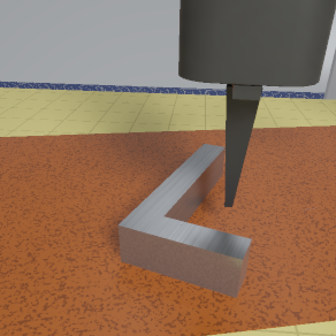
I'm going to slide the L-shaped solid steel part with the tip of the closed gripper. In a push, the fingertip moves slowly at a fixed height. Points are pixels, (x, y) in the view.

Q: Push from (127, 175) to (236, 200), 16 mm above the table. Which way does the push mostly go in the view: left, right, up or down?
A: right

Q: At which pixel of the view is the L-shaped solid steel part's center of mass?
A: (185, 208)

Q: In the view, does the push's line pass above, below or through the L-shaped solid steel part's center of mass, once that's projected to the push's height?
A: Above it

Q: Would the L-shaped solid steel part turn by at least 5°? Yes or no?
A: Yes
